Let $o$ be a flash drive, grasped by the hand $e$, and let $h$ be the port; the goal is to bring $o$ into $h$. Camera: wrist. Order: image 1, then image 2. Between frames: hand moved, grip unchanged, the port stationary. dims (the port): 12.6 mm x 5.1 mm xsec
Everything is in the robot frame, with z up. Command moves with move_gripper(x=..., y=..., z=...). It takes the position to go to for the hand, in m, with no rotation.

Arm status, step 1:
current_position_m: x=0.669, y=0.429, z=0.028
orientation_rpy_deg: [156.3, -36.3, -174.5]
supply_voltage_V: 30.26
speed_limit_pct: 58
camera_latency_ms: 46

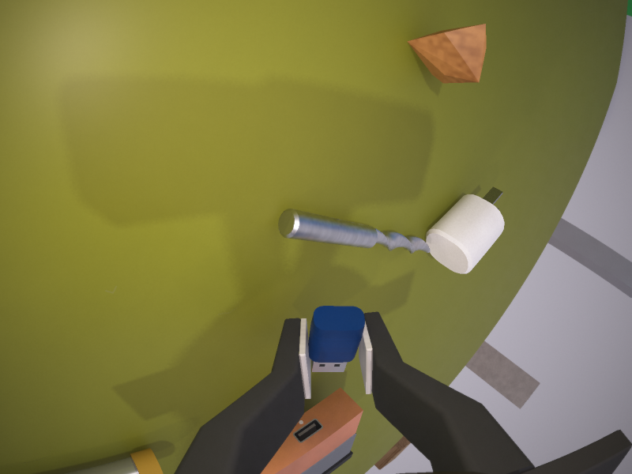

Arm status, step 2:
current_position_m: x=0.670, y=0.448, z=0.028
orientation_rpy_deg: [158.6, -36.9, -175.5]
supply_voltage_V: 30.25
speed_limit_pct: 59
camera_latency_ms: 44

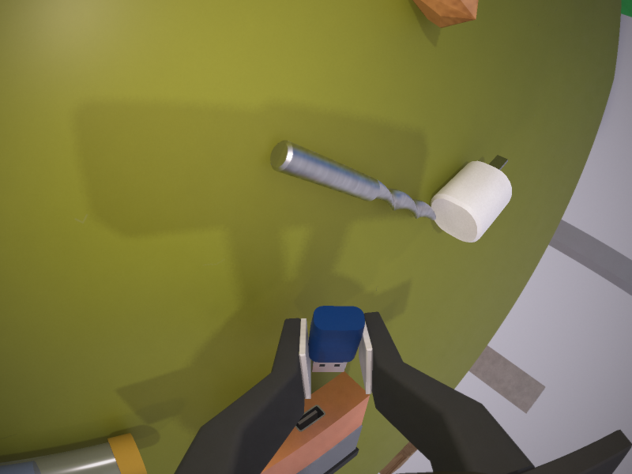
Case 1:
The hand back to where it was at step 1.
move_gripper(x=0.669, y=0.429, z=0.028)
